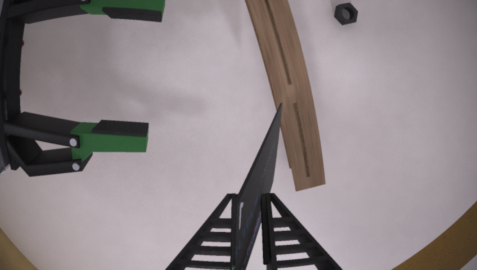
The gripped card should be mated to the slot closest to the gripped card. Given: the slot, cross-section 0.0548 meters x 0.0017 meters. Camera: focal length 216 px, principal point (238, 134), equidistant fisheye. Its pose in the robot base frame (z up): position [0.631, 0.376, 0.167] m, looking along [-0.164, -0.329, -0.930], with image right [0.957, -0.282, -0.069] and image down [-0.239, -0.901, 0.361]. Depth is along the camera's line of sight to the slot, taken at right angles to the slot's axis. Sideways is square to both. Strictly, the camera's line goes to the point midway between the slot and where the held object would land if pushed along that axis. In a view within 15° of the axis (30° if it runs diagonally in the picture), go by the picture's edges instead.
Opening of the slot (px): (302, 142)
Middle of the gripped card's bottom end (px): (277, 144)
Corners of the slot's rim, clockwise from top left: (293, 104), (296, 103), (309, 175), (307, 176)
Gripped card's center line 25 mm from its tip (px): (270, 165)
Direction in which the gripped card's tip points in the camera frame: [0.29, -0.39, 0.87]
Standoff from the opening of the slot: 10.2 mm
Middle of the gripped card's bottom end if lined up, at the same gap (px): (305, 149)
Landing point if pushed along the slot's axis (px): (275, 138)
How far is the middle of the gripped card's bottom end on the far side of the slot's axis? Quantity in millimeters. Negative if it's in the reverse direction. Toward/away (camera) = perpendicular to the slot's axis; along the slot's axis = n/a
-9.8
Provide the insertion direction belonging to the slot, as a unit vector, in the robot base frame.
[0.00, 0.00, -1.00]
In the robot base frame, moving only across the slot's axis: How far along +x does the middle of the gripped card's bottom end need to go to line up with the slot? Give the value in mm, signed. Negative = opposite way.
16.7
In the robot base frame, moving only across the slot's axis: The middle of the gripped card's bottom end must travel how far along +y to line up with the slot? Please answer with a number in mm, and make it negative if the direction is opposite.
-7.5
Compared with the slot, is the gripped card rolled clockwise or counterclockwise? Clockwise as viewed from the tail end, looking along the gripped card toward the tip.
Clockwise
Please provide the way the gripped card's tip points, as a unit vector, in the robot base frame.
[0.23, -0.02, -0.97]
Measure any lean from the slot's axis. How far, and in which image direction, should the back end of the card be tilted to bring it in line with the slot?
13° to the right
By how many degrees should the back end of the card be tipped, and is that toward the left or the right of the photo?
13°, toward the right.
